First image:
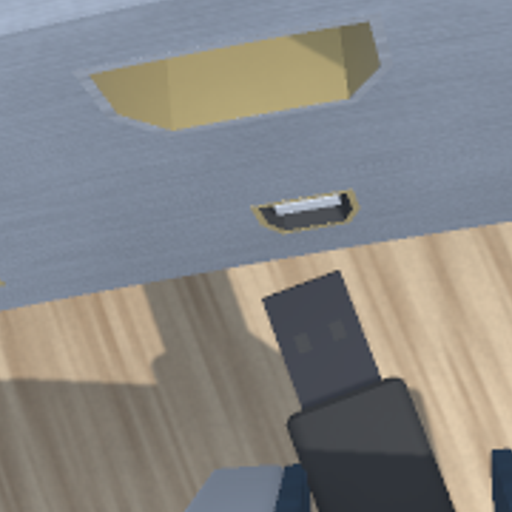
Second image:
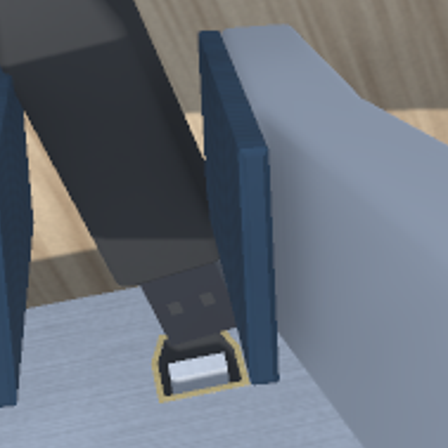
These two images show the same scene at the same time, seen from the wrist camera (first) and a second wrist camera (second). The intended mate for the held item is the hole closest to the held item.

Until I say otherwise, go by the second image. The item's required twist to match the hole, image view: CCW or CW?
CCW

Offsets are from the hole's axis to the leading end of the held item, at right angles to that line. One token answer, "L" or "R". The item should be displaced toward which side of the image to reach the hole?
L

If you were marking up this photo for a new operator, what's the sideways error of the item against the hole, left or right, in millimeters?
Right, 2 mm

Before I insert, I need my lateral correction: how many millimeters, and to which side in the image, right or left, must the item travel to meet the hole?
2 mm, left

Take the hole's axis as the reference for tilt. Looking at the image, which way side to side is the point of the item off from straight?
Right

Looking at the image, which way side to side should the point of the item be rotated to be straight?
Left

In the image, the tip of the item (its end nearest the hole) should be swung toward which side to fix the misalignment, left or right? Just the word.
left
